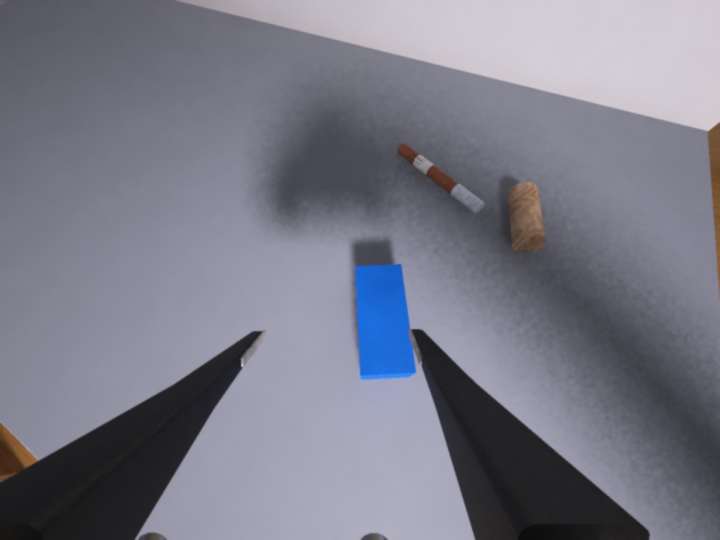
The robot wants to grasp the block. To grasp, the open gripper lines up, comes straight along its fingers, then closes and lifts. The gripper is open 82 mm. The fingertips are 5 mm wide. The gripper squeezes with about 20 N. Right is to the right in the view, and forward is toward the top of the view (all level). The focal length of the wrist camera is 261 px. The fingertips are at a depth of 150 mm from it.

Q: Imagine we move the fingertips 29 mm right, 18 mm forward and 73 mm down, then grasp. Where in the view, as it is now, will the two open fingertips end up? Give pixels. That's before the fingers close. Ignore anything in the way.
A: [332, 333] and [429, 332]

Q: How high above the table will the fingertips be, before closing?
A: 38 mm

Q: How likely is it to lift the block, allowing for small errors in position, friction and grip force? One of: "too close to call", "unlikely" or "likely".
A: likely

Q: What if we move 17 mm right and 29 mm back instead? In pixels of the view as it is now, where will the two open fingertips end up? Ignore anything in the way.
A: [288, 389] and [446, 388]

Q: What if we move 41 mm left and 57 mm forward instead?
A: [219, 250] and [340, 248]
